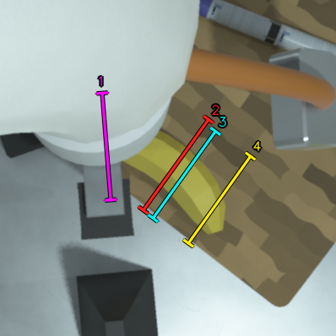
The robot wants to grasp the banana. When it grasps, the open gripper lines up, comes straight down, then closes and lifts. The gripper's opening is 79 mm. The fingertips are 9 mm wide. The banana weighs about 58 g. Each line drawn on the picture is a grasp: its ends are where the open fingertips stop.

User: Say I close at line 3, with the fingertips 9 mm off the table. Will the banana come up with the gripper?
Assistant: Yes.
